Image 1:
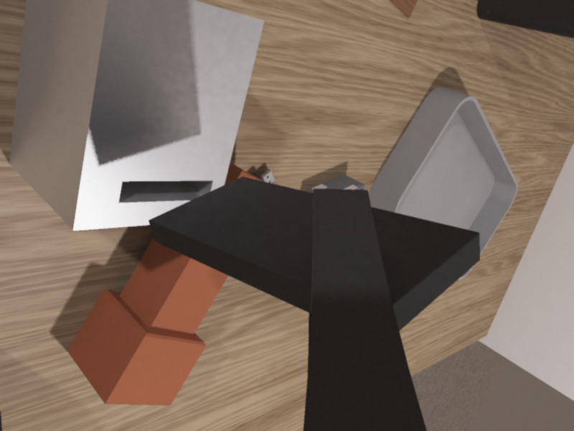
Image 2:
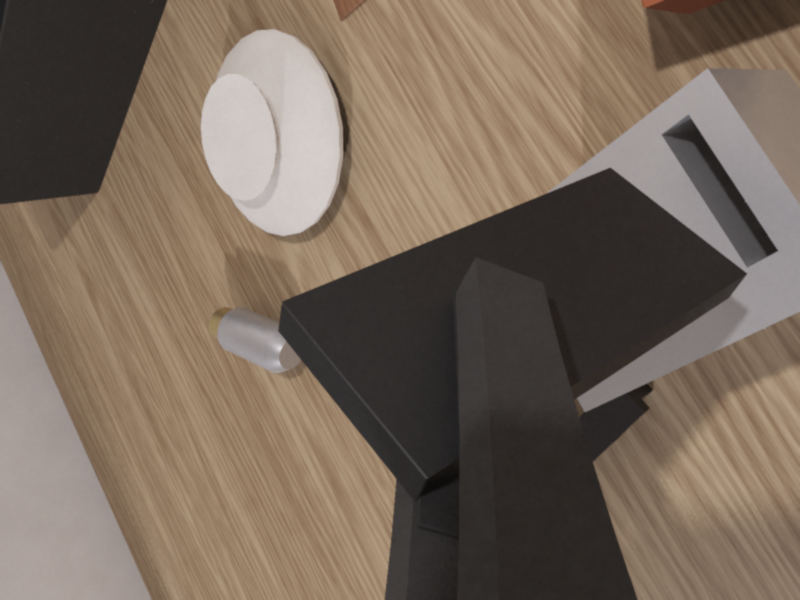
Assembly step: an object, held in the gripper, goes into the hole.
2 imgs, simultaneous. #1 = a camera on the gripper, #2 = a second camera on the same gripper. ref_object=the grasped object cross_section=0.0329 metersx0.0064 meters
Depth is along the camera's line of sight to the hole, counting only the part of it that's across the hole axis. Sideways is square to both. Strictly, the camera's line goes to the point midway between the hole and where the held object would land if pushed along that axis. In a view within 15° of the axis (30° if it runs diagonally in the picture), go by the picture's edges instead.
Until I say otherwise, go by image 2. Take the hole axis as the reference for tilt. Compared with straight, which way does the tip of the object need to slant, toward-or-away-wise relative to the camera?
Away from the camera

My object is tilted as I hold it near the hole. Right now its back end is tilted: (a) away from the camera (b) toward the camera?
a

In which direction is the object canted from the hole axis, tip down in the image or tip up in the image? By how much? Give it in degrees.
up, 5.4°

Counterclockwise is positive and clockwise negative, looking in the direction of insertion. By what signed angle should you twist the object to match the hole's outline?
-21.4°

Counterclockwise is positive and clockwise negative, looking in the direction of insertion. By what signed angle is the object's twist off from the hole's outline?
+21.4°

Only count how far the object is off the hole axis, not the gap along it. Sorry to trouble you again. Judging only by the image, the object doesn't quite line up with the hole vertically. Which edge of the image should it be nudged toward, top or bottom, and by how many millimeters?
Top, 4 mm

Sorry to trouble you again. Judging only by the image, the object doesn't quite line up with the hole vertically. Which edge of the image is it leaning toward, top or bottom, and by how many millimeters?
Bottom, 4 mm
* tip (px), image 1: (200, 207)
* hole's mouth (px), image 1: (168, 191)
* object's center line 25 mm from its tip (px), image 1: (256, 225)
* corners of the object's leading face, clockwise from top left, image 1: (147, 220), (242, 176), (246, 195), (154, 241)
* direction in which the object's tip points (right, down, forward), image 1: [-0.68, -0.20, 0.70]
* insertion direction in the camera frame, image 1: [-0.67, -0.42, 0.62]
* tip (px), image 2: (668, 230)
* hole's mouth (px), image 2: (717, 190)
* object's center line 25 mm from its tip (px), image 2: (585, 273)
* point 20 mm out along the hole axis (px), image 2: (678, 202)
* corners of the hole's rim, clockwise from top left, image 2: (661, 134), (688, 114), (778, 251), (747, 267)
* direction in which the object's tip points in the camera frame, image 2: [0.77, -0.35, 0.54]
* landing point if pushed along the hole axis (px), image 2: (709, 215)
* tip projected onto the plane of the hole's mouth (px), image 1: (161, 179)
